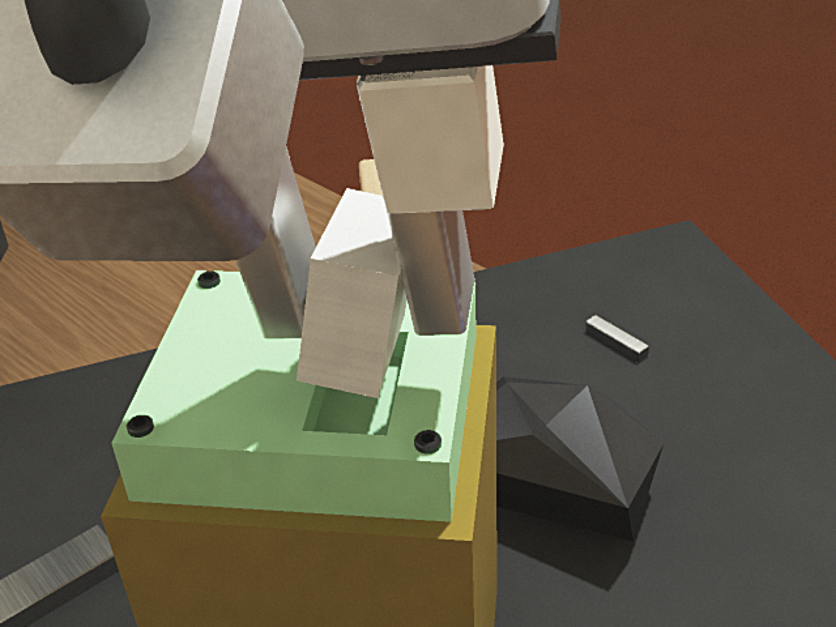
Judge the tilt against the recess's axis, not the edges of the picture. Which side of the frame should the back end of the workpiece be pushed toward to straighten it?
Left
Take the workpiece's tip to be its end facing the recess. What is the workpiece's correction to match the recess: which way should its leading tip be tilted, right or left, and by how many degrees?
Right, 12 degrees
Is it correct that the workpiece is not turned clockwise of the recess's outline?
No
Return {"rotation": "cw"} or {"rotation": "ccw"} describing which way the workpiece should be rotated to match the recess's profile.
{"rotation": "ccw"}
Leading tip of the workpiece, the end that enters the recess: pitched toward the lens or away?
Toward the lens
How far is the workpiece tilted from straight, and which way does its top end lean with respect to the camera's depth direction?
5 degrees, top end away from the camera
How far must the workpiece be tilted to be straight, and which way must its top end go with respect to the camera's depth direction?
5 degrees, top end toward the camera
